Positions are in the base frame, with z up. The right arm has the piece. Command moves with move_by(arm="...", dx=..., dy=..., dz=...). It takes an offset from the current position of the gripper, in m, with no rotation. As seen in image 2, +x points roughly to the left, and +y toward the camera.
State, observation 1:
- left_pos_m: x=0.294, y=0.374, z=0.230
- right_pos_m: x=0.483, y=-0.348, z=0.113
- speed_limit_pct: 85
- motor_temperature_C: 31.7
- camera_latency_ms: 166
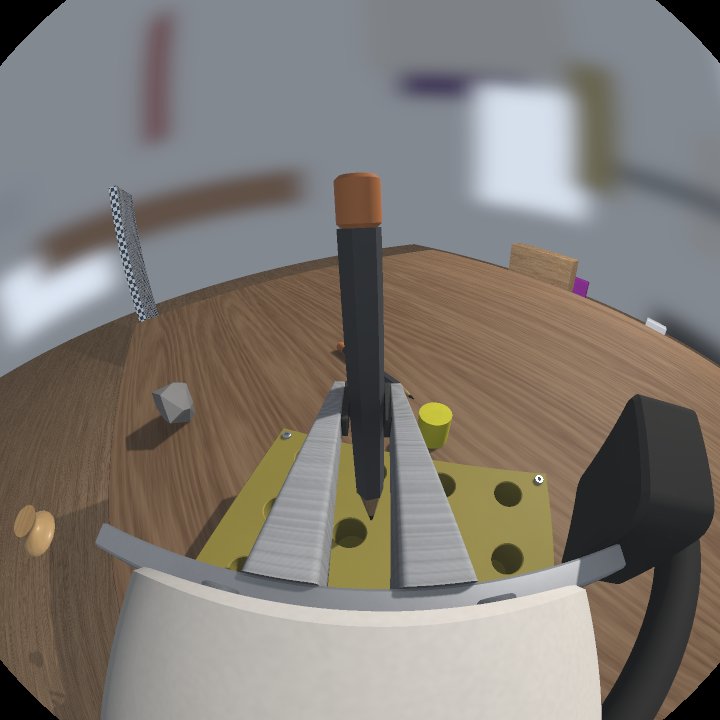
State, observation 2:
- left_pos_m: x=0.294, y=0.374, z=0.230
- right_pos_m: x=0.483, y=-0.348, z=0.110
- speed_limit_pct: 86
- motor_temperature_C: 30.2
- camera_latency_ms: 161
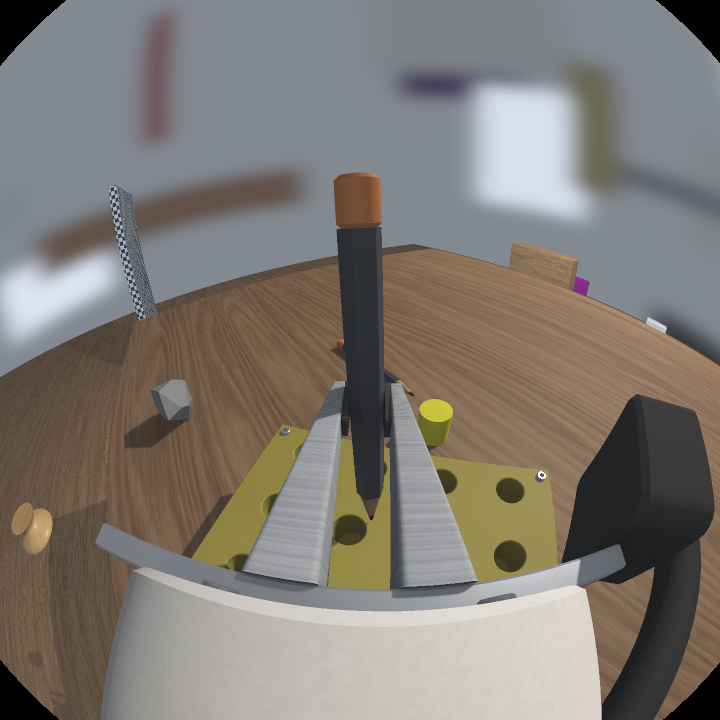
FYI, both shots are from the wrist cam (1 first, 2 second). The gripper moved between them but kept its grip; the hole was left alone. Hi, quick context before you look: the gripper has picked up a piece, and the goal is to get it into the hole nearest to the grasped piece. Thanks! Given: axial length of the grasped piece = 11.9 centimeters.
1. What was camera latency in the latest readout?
161 ms
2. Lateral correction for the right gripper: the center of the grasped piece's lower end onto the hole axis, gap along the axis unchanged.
move_by(arm="right", dx=0.010, dy=0.003, dz=0.000)
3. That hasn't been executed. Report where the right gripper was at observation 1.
x=0.483, y=-0.348, z=0.113
